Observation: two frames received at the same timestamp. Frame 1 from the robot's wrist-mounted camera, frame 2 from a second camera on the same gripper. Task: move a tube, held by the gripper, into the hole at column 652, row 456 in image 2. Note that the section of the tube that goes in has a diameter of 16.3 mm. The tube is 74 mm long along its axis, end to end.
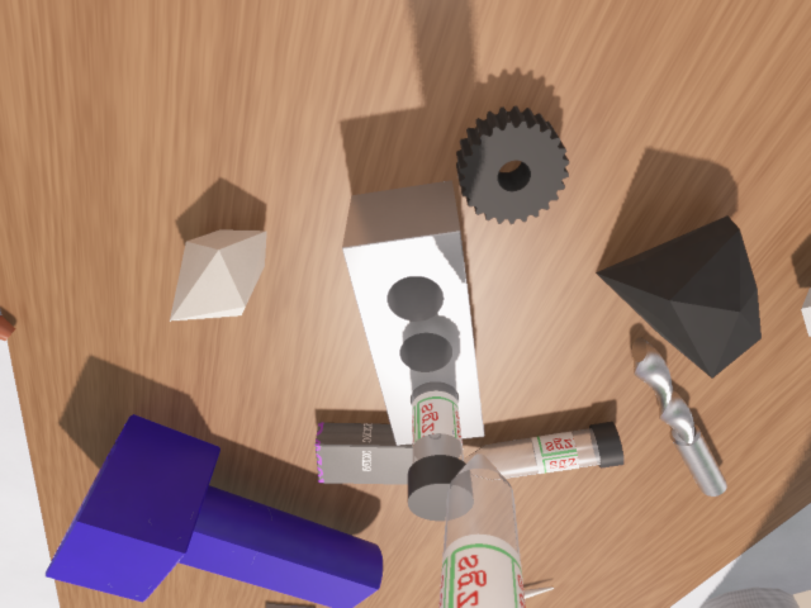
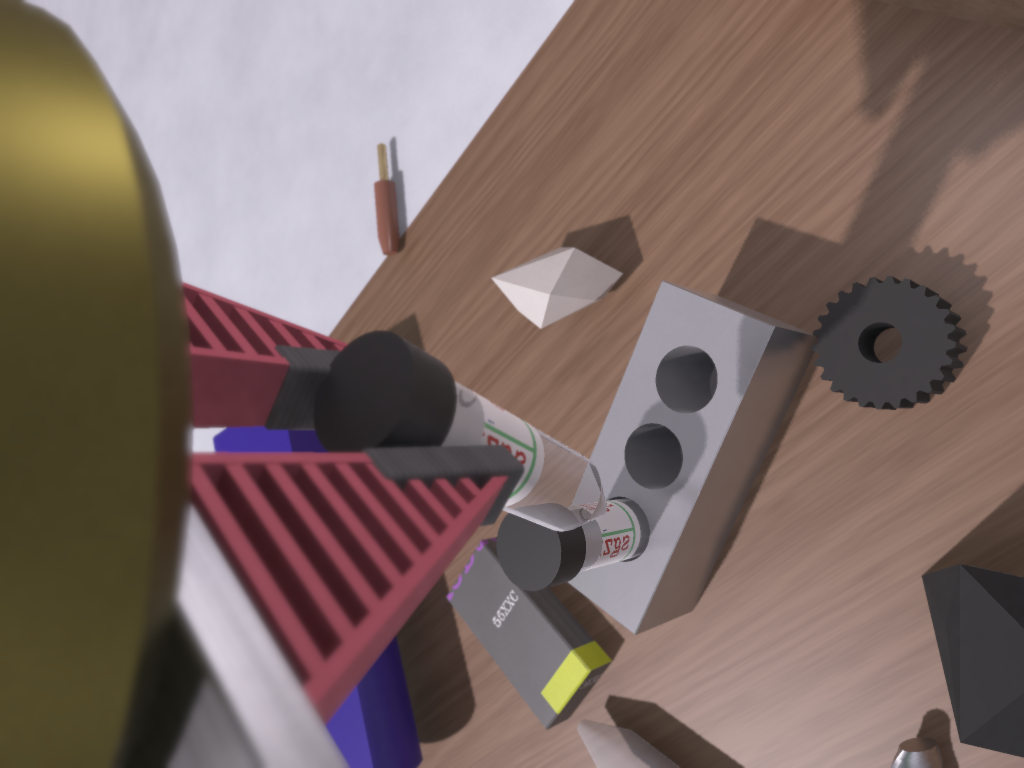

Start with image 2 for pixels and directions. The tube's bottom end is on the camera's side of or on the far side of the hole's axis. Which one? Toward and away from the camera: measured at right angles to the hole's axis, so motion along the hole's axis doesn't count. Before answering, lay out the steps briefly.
Image 2: leading end at [598, 507], hole at [652, 456]
Image 1: leading end at [479, 460], hole at [425, 353]
Let g be the gap along the axis, d the offset away from image 2's camera, and s the offset downward in image 2
s ≈ 10.7 mm
In image 2 it looks 12.6 mm out along the axis: 0.5 g + 0.87 d - 0.05 s = 12.6
In image 1 it looks 13.4 mm across the axis (right is positive): -0.76 d + 0.65 s = 13.4
Solving: g = 41.0 mm, d = -8.5 mm
=> camera's side
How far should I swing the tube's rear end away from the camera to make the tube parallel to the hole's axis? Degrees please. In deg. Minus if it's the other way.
7
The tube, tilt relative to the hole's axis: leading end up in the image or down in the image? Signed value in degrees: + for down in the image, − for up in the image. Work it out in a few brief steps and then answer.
Leading end at [598, 507]
50 mm back along its center line: [460, 440]
If it were straight, that would be at [432, 534]
The difference has a component of 90.1 px up in the image
At about 6.0 px/mm, that's 90.1 / 6.0 = 15.0 mm
Its rear end leans asin(15.0 / 50) = 17° that way, so its leading end points down in the image
=> 17
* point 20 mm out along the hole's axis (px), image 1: [427, 398]
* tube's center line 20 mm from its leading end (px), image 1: [480, 511]
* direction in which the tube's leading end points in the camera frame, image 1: [0.12, -0.34, 0.93]
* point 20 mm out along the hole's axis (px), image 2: [612, 459]
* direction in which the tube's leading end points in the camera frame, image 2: [0.55, 0.35, 0.76]
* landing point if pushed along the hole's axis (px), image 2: [687, 493]
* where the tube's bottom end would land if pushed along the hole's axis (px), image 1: [466, 357]
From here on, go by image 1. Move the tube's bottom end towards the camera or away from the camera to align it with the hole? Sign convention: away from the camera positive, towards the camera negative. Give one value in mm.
-3.3
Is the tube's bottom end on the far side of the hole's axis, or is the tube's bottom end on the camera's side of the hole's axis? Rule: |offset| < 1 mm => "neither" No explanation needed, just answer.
far side
